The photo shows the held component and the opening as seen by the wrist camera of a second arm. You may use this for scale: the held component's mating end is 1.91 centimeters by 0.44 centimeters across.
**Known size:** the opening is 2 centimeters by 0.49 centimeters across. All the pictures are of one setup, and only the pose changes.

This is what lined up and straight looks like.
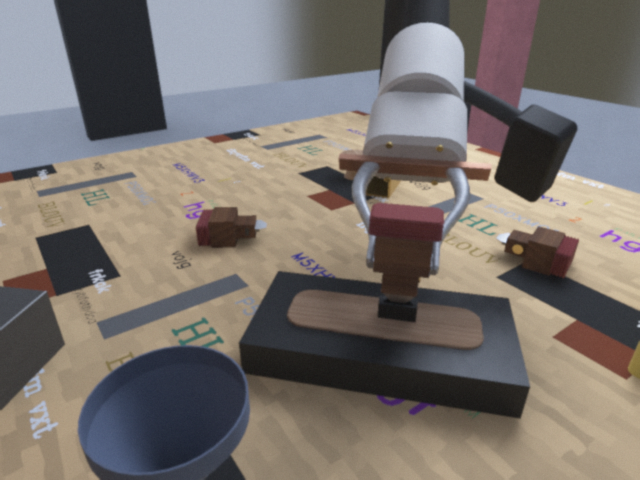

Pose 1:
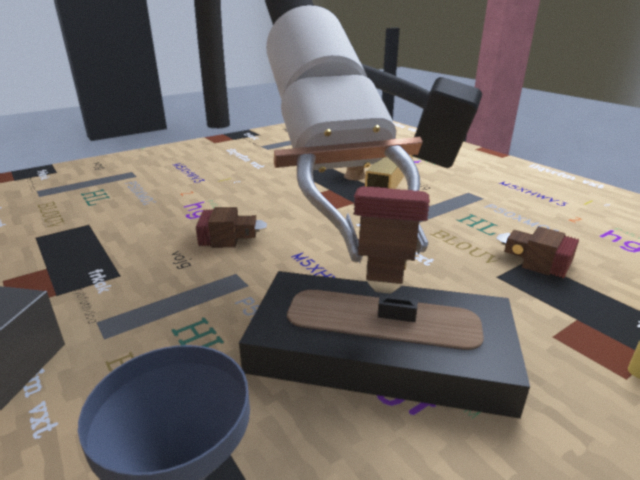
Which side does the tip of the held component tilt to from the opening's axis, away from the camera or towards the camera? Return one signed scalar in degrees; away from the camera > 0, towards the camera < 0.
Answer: -7.1
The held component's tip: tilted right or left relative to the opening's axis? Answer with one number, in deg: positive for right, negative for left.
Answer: -0.3
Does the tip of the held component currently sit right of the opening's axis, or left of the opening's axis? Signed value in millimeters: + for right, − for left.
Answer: -9.4
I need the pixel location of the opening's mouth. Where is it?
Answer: [398, 301]
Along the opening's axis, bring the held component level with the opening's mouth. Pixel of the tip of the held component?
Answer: [382, 306]
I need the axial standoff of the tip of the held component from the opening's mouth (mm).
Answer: 11.2 mm

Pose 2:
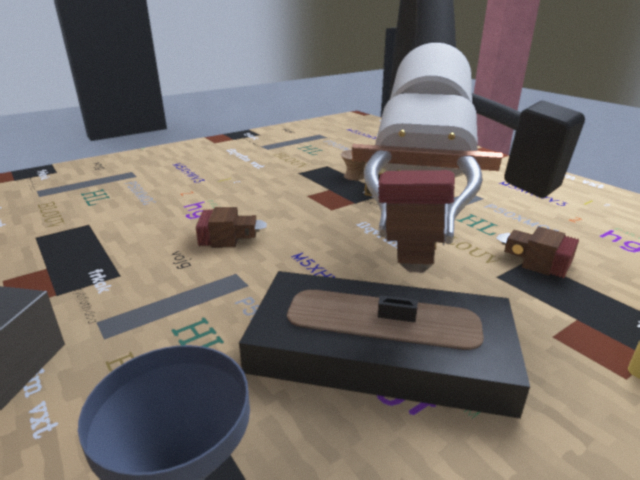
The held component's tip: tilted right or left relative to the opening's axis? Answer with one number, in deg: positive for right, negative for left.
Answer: 5.5
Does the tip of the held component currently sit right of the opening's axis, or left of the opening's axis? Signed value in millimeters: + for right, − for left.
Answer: 8.9
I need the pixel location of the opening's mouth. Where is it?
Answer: [398, 301]
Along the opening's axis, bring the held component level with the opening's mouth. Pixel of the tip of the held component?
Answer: [413, 298]
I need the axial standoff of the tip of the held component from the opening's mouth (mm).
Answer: 19.9 mm

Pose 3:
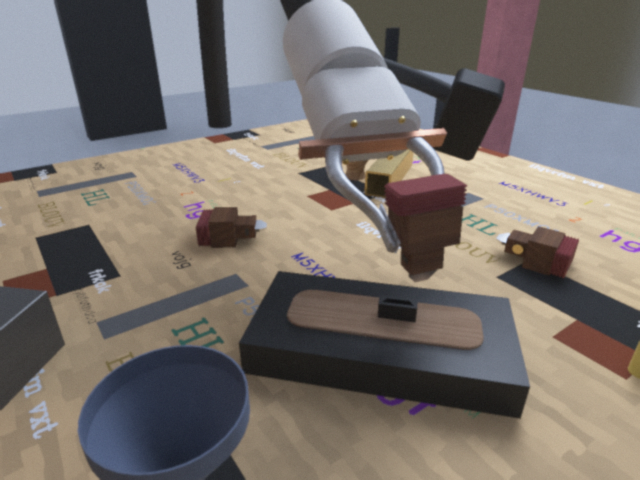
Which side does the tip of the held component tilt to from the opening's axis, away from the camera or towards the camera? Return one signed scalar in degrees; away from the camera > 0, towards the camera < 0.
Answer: -0.2
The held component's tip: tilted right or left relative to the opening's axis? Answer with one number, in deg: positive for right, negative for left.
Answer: 3.6
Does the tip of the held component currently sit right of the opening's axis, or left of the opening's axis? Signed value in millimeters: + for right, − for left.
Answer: 12.1
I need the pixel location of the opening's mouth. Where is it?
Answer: [398, 301]
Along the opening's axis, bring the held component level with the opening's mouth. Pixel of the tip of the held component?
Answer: [417, 304]
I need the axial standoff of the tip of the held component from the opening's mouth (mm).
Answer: 18.2 mm

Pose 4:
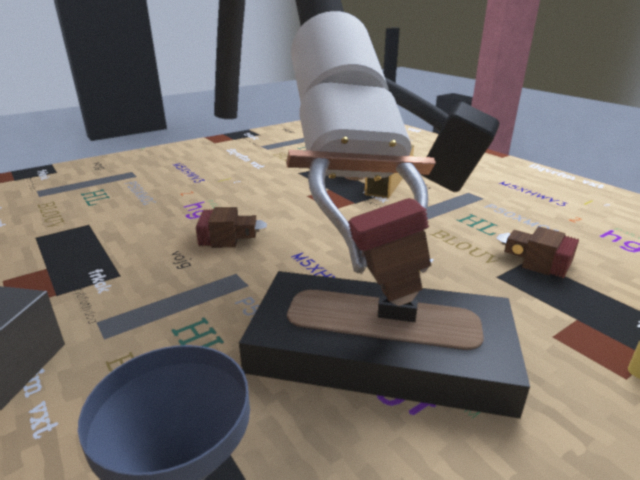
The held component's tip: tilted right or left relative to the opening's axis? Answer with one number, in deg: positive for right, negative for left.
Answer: 14.5
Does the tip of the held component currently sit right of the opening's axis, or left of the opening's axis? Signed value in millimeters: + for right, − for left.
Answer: 4.1
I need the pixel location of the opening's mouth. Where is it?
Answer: [398, 301]
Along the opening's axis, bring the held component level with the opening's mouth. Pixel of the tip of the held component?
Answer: [404, 307]
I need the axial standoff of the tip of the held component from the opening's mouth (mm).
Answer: 3.8 mm

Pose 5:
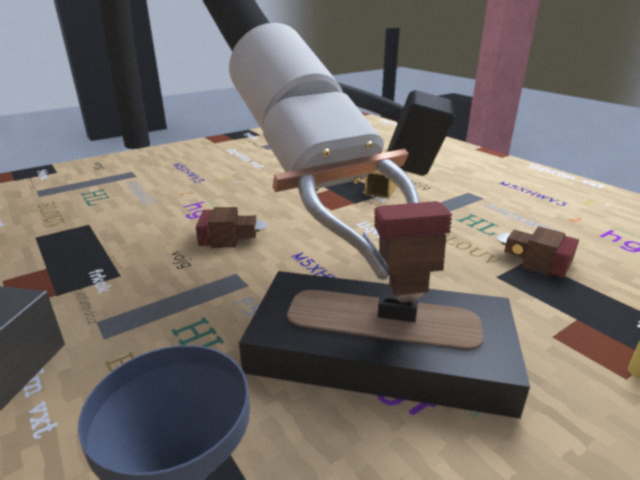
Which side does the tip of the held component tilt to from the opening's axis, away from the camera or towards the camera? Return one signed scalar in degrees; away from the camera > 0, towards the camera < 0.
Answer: -1.1
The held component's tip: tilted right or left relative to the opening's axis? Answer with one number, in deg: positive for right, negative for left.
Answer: 2.8
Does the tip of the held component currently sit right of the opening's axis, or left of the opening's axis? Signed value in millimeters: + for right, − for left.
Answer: 5.9
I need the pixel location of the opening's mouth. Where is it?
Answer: [398, 301]
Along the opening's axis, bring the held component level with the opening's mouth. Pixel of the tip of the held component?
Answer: [407, 302]
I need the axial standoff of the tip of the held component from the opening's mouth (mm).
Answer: 1.1 mm

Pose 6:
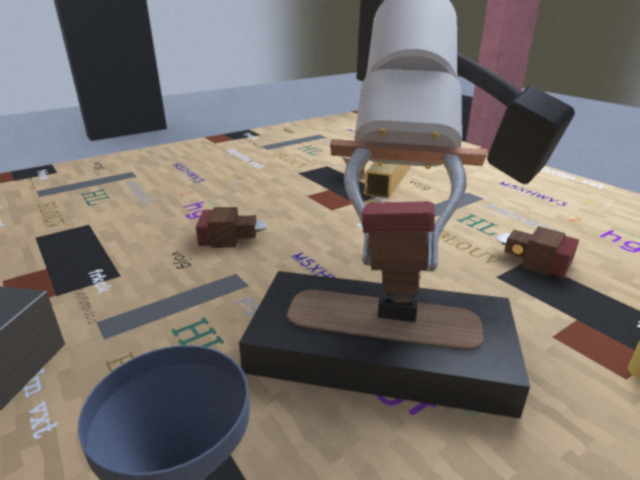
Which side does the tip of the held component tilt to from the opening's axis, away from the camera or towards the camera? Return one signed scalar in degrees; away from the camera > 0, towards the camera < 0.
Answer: -5.2
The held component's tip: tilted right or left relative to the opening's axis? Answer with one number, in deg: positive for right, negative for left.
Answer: 7.0
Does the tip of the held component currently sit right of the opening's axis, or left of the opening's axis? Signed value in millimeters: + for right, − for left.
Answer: 2.2
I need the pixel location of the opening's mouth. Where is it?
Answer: [398, 301]
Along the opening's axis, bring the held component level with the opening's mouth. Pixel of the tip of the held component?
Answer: [401, 303]
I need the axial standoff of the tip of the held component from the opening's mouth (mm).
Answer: 1.5 mm

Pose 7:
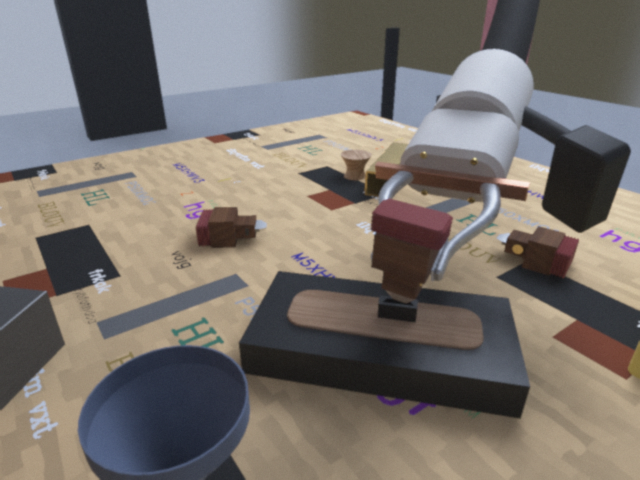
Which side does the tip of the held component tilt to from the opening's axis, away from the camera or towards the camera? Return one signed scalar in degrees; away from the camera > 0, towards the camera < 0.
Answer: 4.9
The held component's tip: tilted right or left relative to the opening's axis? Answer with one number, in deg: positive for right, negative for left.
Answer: -1.8
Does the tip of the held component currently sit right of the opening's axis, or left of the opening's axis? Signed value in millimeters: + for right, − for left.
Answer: 1.0
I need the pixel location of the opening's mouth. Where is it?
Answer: [398, 301]
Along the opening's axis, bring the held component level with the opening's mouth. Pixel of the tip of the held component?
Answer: [399, 304]
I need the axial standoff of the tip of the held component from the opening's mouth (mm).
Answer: 3.7 mm
